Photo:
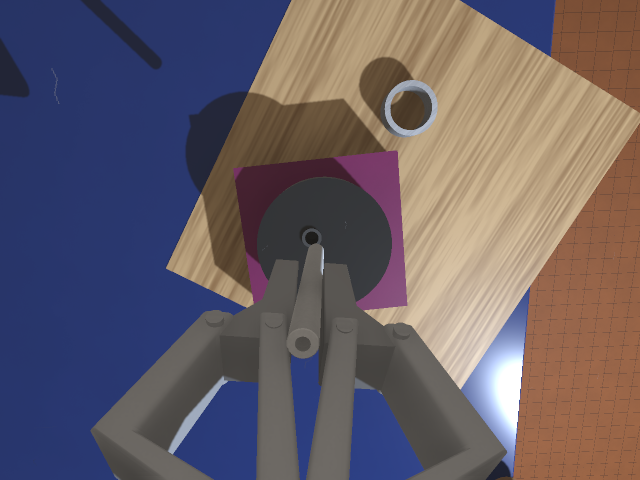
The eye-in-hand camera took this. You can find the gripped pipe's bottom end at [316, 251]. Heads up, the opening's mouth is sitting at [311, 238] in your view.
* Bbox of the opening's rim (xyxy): [305, 231, 318, 244]
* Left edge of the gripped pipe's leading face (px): [307, 251]
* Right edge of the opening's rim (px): [318, 238]
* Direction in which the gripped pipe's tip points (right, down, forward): [0.02, -0.20, 0.98]

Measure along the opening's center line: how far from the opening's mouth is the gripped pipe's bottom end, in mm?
Can't tell exactly from nearly end-on: roughly 32 to 55 mm. A look from the side would help.
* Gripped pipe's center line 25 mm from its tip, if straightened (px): [316, 266]
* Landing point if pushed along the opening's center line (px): [315, 233]

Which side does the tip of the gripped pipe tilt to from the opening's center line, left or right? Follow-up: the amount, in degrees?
2° right

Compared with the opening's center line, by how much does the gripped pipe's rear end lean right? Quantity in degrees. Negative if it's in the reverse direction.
-2

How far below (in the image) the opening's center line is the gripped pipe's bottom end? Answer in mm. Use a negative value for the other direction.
-2.6

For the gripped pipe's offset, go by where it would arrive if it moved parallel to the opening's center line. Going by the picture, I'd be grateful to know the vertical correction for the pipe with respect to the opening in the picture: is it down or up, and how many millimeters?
Down, 2.6 mm
